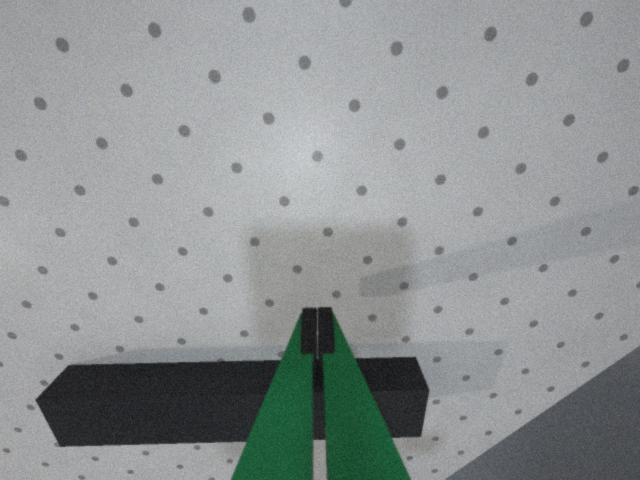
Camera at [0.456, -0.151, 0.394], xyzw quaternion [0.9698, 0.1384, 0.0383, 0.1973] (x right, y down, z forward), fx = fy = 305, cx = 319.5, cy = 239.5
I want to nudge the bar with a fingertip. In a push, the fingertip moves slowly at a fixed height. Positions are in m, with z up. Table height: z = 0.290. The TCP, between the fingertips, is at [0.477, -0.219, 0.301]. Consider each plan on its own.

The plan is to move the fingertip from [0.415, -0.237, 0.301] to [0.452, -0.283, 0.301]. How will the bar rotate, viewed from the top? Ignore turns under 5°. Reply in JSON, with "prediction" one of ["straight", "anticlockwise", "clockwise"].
{"prediction": "anticlockwise"}

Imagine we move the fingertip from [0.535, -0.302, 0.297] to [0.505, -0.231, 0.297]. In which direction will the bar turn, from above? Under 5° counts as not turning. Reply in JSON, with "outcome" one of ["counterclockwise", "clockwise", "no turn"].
{"outcome": "counterclockwise"}

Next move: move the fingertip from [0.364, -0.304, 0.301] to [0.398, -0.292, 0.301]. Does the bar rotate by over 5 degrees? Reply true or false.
false

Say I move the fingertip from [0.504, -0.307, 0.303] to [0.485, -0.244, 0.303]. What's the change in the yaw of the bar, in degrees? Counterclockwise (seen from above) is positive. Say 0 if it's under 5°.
26

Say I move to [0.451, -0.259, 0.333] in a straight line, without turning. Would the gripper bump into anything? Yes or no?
No

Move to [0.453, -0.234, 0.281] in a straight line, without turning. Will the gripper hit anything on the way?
Yes

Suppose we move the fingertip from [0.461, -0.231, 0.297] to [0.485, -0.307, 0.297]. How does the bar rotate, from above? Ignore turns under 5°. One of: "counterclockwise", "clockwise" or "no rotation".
clockwise

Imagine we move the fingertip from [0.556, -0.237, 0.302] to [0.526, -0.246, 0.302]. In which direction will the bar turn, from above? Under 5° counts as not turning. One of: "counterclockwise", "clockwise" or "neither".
neither
